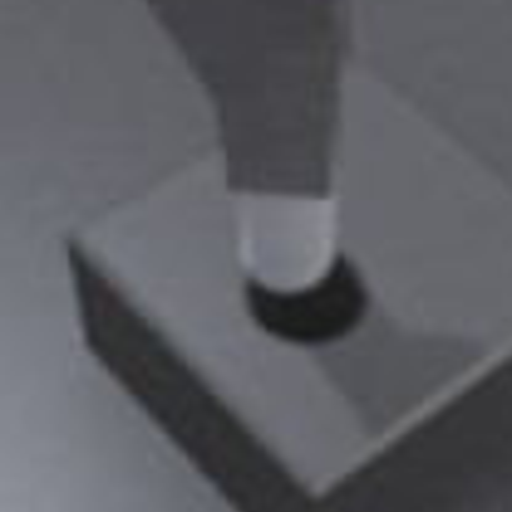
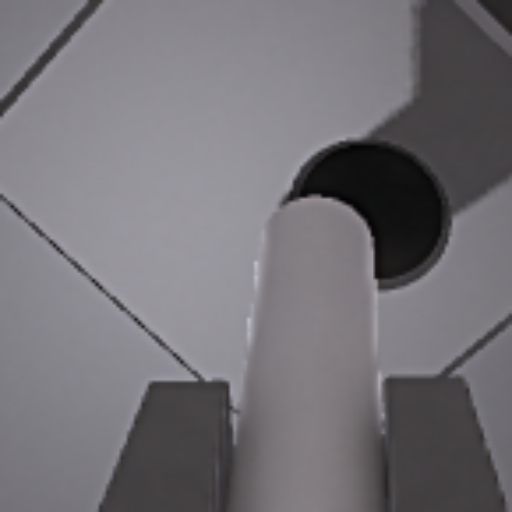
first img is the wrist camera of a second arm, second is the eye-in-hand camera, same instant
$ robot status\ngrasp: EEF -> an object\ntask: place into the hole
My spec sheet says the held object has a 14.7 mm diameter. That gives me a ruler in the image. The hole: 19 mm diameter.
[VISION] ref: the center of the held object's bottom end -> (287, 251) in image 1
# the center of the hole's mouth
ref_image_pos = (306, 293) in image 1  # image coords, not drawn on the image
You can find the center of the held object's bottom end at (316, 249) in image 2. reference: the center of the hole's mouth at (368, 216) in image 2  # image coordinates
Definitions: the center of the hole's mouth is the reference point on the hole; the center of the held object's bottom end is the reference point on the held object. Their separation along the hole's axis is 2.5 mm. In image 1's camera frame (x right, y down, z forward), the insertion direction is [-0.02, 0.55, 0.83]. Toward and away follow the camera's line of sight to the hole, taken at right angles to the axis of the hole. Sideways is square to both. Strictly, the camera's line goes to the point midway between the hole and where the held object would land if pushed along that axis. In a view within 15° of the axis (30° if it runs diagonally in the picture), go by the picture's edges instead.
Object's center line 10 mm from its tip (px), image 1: (286, 223)
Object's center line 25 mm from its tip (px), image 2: (312, 344)
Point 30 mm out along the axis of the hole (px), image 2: (319, 325)
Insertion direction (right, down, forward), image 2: [0.20, -0.35, 0.92]
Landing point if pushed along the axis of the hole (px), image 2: (320, 241)
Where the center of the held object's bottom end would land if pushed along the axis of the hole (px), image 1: (287, 260)
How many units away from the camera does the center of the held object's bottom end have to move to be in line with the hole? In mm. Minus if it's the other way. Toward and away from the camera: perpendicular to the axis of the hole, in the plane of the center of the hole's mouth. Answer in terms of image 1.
-6.8
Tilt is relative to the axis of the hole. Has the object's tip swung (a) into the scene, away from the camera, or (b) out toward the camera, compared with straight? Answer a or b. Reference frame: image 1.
a
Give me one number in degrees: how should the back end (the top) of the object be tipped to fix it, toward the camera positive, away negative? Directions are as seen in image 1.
-11°
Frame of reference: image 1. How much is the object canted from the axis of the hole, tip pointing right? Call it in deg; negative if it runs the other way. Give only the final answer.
1
